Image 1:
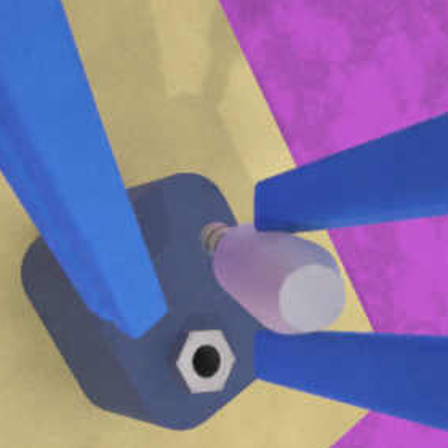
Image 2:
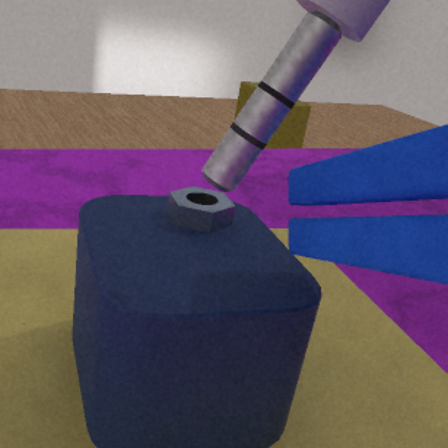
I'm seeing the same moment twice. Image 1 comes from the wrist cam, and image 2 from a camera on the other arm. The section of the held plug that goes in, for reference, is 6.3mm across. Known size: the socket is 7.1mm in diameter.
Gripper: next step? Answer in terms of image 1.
Swing the held plug's back end 11.2° up in the image and 23.4° farther from the camera, pivoting on its leading end. Move the held plug 24.3 mm down in the image and 6.3 mm farther from the camera. Then slide it straight in.
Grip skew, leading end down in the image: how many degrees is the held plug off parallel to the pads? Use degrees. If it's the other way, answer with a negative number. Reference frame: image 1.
-11.3
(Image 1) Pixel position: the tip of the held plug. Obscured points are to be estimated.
[215, 238]
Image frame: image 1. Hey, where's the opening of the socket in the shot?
[206, 361]
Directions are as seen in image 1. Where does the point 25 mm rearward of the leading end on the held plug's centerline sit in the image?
[244, 256]
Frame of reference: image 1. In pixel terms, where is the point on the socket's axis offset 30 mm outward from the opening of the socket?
[302, 373]
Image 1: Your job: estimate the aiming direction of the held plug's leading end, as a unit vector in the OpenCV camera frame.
[-0.05, -0.20, 0.98]
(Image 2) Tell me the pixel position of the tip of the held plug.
[214, 184]
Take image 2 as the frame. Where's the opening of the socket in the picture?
[202, 198]
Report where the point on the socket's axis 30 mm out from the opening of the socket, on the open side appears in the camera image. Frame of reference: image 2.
[224, 54]
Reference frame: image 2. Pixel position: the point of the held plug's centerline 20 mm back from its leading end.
[287, 78]
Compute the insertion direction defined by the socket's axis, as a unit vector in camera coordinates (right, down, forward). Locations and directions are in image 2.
[-0.13, 0.90, 0.42]
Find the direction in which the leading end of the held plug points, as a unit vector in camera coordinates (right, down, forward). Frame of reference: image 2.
[-0.54, 0.79, 0.28]
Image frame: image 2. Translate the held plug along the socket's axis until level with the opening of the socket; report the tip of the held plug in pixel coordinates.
[203, 252]
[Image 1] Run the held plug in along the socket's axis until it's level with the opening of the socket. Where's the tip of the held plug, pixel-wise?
[180, 243]
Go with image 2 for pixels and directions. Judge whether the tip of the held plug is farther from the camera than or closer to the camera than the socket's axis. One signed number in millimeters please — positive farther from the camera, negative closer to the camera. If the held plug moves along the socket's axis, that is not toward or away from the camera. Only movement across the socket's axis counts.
-25.0
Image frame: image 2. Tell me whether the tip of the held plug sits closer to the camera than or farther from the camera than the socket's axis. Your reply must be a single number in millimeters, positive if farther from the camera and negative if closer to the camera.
-25.0
